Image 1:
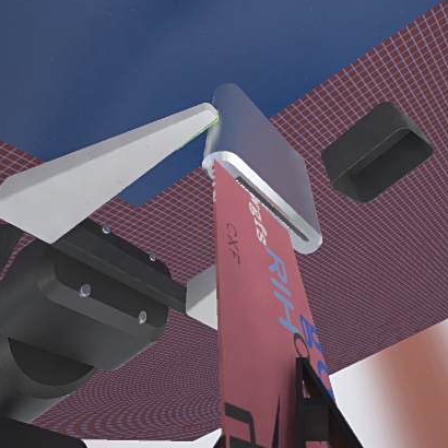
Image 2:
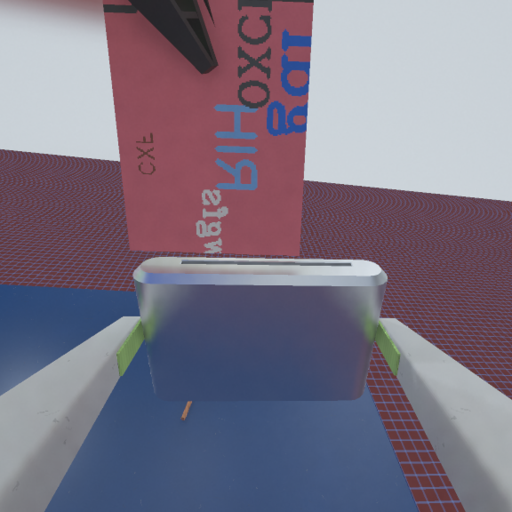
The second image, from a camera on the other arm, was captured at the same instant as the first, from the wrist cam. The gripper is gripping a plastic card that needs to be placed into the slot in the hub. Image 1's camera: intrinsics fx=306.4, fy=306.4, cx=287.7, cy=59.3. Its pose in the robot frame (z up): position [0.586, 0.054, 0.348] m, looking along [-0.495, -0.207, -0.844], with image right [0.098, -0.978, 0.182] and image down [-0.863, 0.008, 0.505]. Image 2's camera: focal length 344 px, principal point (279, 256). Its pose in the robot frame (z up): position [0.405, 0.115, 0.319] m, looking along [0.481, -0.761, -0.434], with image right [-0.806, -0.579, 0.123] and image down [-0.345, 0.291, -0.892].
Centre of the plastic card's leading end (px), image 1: (253, 198)
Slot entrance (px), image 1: (275, 212)
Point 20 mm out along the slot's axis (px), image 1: (280, 259)
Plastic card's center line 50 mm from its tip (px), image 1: (281, 349)
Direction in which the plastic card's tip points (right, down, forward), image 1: [-0.25, -0.37, 0.89]
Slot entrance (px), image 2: (267, 262)
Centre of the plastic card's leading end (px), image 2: (215, 253)
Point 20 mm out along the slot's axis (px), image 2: (268, 204)
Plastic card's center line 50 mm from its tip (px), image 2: (210, 79)
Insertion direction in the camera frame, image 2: [-0.04, 0.89, 0.45]
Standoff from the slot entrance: 3.2 mm
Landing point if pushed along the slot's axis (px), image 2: (215, 261)
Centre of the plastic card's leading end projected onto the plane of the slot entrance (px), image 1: (253, 191)
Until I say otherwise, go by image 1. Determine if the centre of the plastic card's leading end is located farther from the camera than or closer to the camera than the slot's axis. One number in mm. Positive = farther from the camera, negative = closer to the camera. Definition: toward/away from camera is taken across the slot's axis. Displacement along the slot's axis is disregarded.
-14.4
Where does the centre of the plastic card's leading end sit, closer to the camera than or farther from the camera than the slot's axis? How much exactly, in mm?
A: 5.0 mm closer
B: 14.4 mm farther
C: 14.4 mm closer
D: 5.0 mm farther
C
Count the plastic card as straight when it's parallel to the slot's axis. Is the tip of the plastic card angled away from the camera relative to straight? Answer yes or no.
yes
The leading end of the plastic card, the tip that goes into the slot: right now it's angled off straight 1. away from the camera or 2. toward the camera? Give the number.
1
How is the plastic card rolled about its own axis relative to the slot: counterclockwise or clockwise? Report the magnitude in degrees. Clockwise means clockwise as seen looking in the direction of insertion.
Clockwise, 2°
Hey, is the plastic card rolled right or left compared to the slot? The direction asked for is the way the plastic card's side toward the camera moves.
Right
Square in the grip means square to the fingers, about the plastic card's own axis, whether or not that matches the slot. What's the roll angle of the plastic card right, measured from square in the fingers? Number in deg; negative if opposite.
-31
